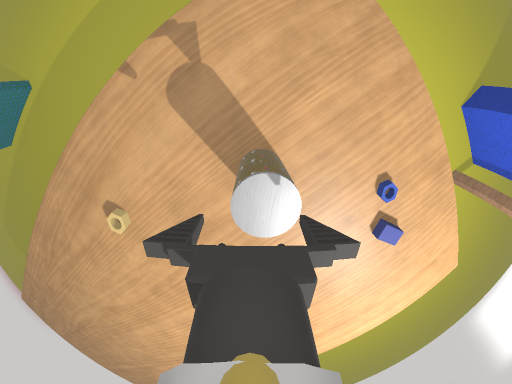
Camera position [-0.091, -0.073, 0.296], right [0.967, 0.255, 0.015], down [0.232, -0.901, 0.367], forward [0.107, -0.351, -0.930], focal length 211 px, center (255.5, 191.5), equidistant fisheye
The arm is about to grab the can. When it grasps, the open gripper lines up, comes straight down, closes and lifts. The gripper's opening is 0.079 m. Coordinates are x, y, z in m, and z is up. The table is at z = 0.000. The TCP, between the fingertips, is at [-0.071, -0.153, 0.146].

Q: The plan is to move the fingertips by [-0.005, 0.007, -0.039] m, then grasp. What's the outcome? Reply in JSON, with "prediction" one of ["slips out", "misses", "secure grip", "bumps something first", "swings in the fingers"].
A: {"prediction": "bumps something first"}
